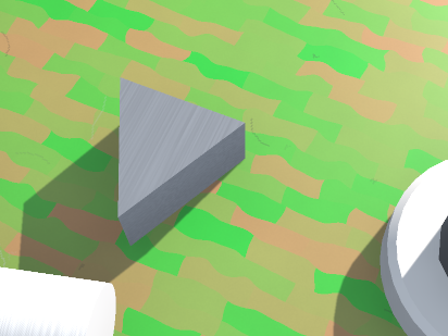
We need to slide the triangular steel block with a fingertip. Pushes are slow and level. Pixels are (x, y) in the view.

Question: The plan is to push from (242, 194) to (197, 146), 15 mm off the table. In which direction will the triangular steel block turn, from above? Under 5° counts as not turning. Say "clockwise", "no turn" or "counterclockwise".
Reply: counterclockwise
